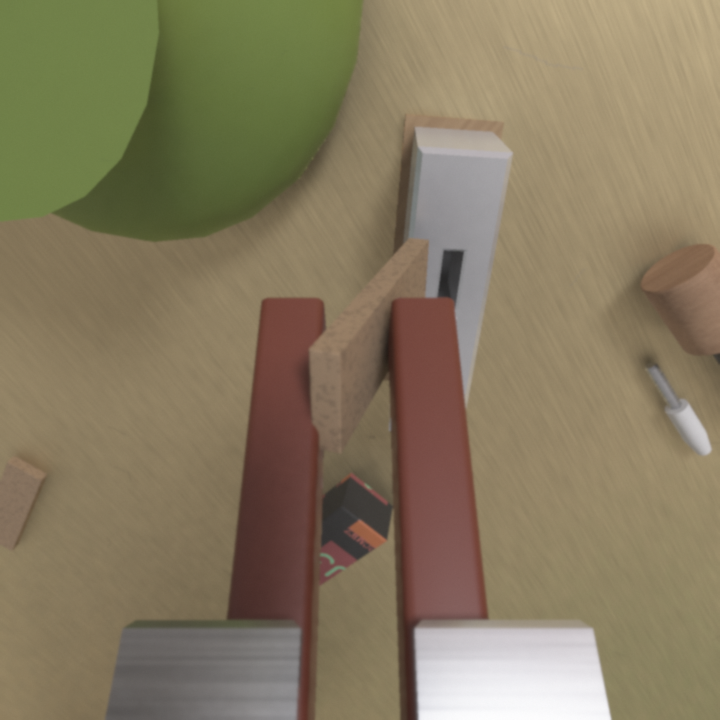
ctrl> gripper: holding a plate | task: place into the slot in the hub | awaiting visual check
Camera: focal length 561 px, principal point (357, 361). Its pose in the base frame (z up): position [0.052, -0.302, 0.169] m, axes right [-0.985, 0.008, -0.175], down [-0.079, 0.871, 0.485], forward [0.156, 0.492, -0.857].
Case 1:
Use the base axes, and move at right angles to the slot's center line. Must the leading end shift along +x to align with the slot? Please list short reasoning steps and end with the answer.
Move right ≈ 7.2 mm, along [-0.98, -0.19, -0.11]
Move to the far side ≈ 7.5 mm, along [-0.18, 0.98, -0.03]
x: 7.2 × -0.98 + 7.5 × -0.18 = -8.4 mm
Answer: No

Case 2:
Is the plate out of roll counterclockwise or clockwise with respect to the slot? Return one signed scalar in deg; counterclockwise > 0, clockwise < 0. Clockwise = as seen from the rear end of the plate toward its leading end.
+3

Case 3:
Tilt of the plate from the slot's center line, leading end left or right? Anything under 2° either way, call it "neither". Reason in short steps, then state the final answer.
Leading end at (417, 273)
50 mm back along its center line: (348, 370)
If it were straight, that would be at (425, 389)
The difference has a component of 73.1 px left
At about 6.34 px/mm, that's 73.1 / 6.34 = 11.5 mm
Its rear end leans asin(11.5 / 50) = 13° that way, so its leading end points right
Answer: Right

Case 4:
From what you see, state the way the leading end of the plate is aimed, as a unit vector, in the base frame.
[-0.13, 0.04, -0.99]

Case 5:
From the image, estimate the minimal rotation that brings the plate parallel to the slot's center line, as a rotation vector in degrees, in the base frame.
[-2, -14, 0]

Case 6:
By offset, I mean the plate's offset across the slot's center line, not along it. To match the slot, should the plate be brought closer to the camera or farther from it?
Farther

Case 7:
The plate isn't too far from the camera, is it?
No, it isn't.

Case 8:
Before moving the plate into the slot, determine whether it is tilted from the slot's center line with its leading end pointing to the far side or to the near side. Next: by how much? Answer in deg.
Far side, 5°

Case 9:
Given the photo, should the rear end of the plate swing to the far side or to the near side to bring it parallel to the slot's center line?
Far side
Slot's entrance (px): (449, 284)
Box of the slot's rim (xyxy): [435, 250, 464, 315]
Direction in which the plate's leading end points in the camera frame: [0.31, -0.44, 0.84]
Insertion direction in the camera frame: [0.07, -0.50, 0.87]
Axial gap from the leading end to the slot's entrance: 8.8 mm
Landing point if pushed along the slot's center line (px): (416, 260)
